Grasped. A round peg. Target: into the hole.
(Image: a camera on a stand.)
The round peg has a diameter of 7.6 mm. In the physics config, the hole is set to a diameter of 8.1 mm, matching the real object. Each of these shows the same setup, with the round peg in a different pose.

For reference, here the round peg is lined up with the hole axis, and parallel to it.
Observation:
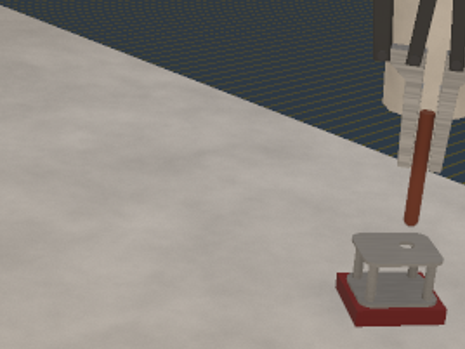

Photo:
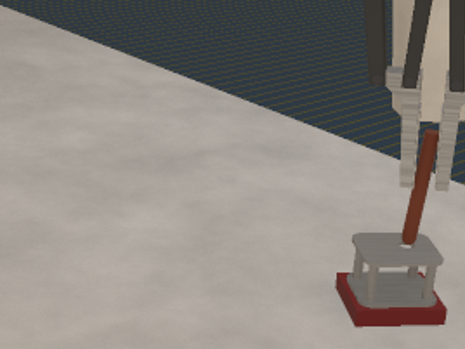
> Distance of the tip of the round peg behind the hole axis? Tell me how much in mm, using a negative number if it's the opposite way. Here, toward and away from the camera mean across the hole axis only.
-1.6
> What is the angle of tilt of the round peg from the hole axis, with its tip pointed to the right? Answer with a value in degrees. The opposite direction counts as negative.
-4
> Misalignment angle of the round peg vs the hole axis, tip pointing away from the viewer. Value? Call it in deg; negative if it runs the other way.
-1
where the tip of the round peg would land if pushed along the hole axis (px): (407, 246)
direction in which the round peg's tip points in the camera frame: [-0.15, 0.91, 0.39]
